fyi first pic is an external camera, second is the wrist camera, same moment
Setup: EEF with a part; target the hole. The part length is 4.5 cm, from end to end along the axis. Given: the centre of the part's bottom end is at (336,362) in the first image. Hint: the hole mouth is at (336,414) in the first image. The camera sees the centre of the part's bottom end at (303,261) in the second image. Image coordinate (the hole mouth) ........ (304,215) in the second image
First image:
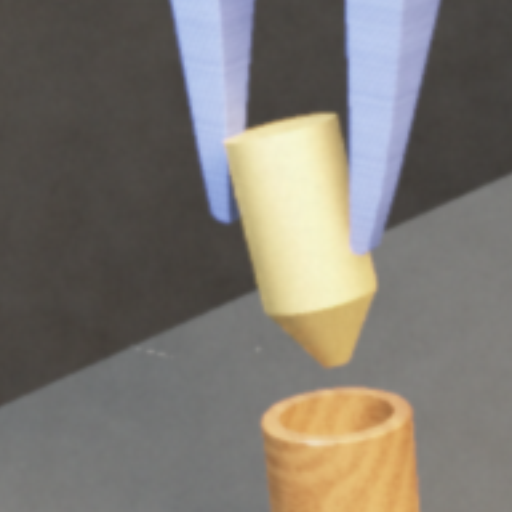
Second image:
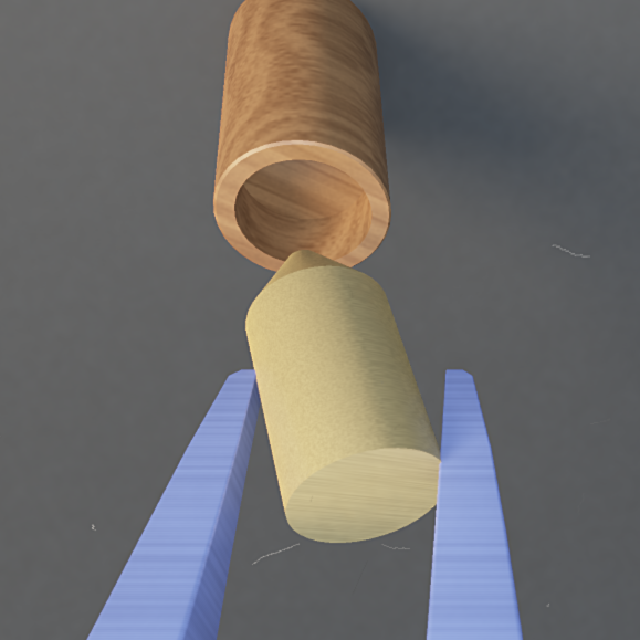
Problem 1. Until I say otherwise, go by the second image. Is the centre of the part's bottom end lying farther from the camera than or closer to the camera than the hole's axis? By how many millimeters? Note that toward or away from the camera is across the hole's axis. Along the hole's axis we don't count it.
Farther, 0.9 mm
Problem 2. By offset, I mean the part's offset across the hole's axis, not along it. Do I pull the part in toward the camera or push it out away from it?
Pull it in toward the camera, 0.9 mm.
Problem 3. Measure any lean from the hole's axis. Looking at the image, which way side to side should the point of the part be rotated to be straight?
Right
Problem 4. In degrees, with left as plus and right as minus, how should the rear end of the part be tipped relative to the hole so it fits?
+11°
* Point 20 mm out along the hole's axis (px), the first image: (327,314)
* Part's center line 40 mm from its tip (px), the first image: (286,156)
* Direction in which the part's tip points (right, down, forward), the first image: [0.24, 0.95, 0.22]
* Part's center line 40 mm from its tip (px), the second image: (359,464)
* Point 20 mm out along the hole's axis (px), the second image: (304,303)
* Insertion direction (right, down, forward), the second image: [-0.14, -0.79, 0.59]
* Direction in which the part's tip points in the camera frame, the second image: [-0.32, -0.77, 0.55]
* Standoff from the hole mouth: 10.1 mm
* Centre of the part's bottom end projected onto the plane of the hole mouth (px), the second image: (303,219)
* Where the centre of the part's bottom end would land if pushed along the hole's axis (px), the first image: (340,412)
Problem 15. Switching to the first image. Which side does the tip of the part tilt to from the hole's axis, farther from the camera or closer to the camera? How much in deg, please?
Closer, 7°
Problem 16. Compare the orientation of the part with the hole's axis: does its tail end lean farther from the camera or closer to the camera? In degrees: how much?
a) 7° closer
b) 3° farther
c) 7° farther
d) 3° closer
c
